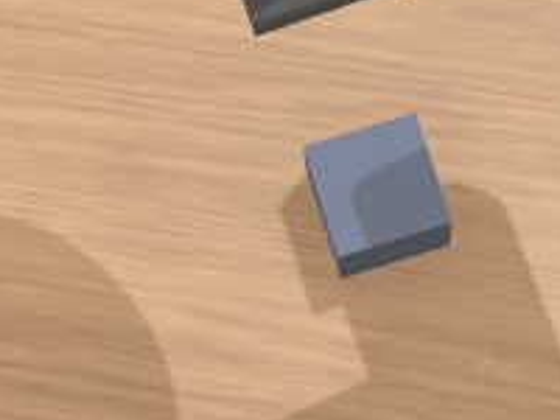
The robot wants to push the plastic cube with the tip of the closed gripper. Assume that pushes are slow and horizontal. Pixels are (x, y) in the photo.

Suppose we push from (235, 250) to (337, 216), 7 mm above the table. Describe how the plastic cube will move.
It slides along with almost no turn.
